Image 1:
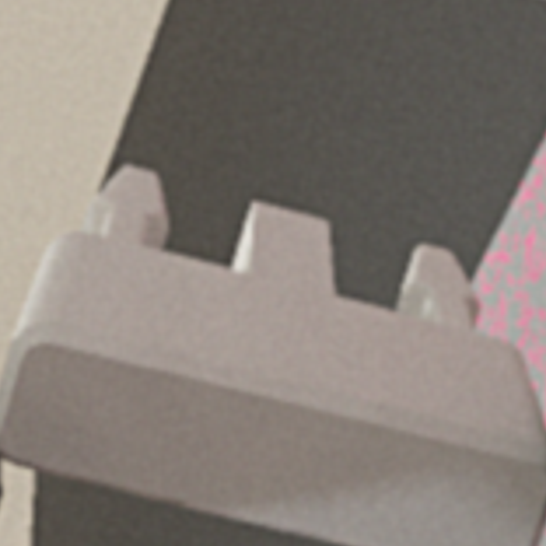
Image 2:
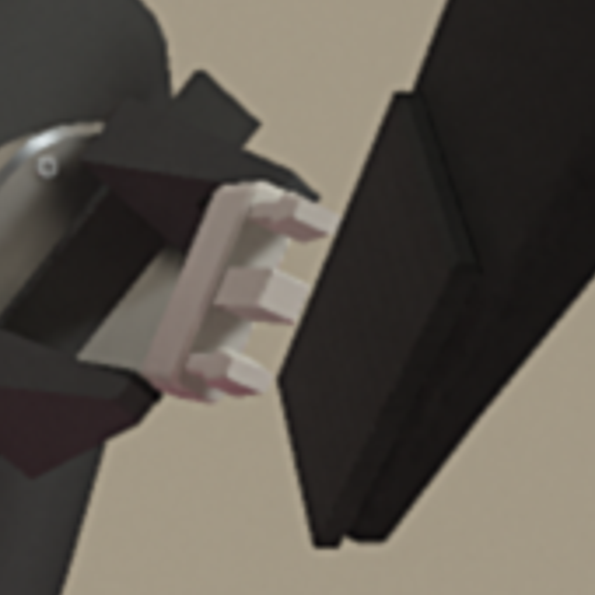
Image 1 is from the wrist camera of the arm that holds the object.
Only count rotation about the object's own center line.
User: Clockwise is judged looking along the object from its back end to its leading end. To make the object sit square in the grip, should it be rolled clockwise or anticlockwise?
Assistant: Anticlockwise

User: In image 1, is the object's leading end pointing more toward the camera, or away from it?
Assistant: Away
